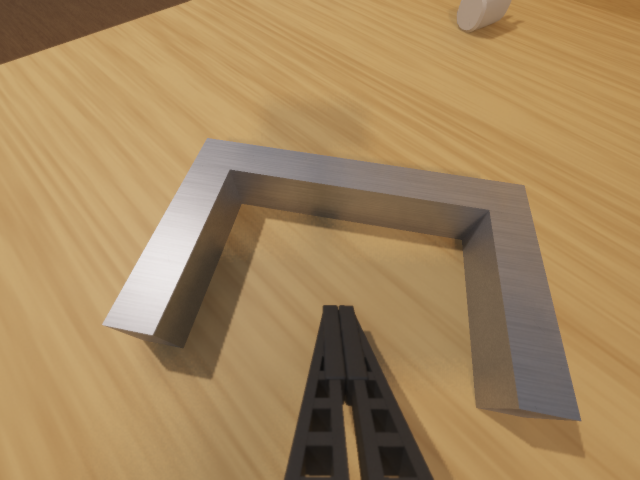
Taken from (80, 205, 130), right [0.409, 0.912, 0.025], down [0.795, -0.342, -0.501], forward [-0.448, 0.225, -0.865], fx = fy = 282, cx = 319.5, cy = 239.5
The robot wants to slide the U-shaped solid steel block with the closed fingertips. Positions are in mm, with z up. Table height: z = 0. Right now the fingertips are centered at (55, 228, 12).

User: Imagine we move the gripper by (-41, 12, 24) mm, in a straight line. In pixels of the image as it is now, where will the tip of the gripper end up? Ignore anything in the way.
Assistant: (324, 200)

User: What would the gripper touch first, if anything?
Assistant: Nothing
